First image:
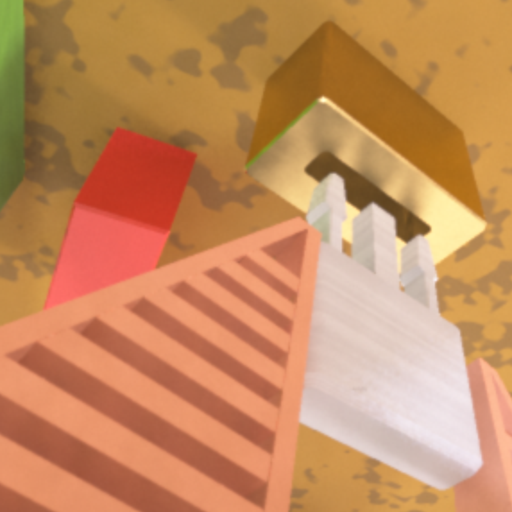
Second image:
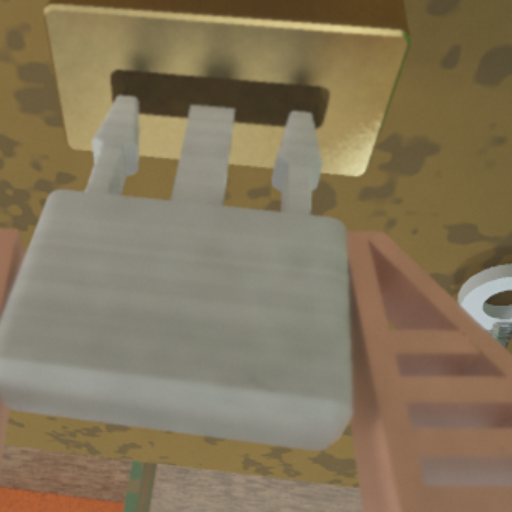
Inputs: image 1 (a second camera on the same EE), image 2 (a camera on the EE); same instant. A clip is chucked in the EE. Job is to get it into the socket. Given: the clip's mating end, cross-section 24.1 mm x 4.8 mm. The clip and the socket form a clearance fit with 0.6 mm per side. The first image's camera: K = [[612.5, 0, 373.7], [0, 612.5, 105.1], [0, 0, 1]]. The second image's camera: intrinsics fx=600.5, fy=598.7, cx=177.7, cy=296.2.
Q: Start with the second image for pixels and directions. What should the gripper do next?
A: It's lined up and straight, so push it straight in.
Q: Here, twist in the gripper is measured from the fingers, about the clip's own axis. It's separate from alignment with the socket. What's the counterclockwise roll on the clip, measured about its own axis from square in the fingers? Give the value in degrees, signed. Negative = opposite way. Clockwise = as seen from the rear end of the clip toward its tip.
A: 0
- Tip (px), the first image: (372, 216)
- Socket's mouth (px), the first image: (370, 200)
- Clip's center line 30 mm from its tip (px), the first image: (380, 389)
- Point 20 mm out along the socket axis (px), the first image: (373, 297)
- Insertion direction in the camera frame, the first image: [-0.03, -0.54, 0.84]
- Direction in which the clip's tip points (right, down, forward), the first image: [-0.03, -0.54, 0.84]
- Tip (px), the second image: (212, 122)
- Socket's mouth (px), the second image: (217, 100)
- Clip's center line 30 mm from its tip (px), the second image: (173, 345)
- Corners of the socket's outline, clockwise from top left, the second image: (109, 68), (332, 87), (321, 130), (113, 111)
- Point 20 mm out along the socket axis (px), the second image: (197, 224)
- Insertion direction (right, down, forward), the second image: [0.13, -0.79, 0.59]
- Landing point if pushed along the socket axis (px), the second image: (215, 101)
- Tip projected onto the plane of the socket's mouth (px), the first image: (372, 200)
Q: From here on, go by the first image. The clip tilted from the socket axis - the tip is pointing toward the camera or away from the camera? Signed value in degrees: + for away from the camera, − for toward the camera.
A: 0
